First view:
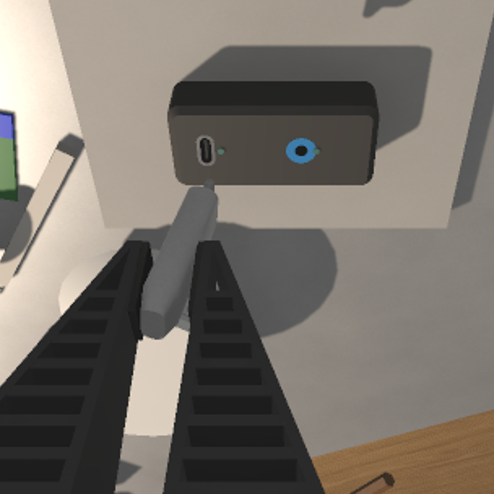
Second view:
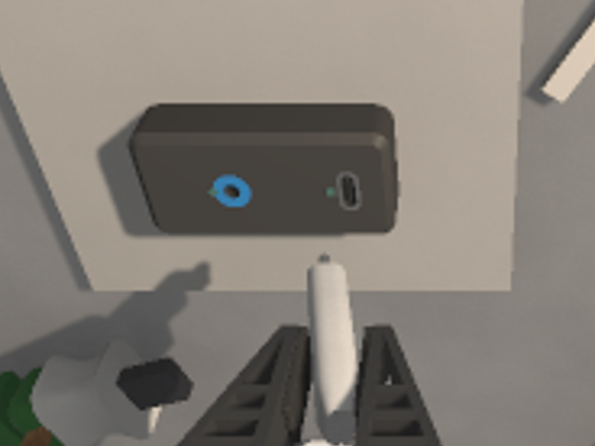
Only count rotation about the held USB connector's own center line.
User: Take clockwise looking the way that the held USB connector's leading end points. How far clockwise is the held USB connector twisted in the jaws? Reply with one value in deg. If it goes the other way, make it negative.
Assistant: 7
